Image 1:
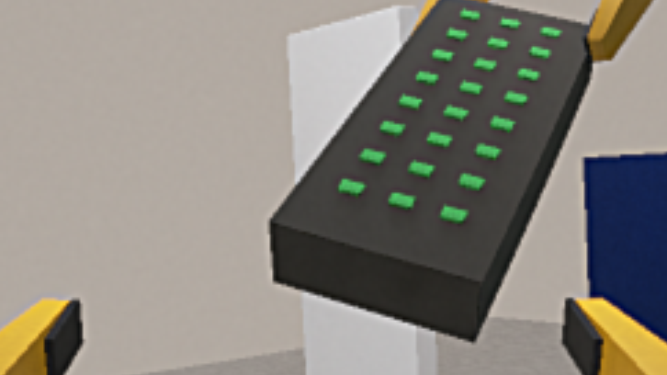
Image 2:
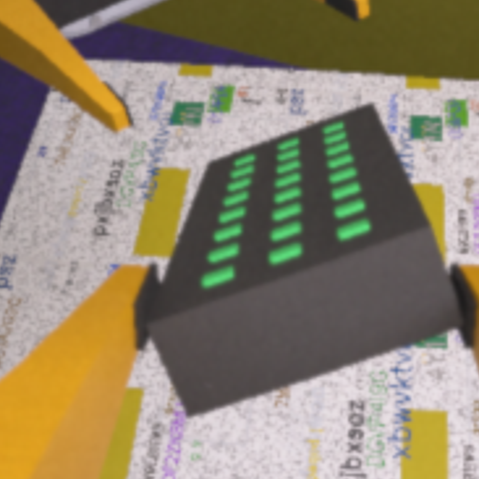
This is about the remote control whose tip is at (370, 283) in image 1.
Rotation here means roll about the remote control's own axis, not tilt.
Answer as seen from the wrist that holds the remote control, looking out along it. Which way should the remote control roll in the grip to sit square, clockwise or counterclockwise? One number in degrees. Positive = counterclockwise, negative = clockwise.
-20.4
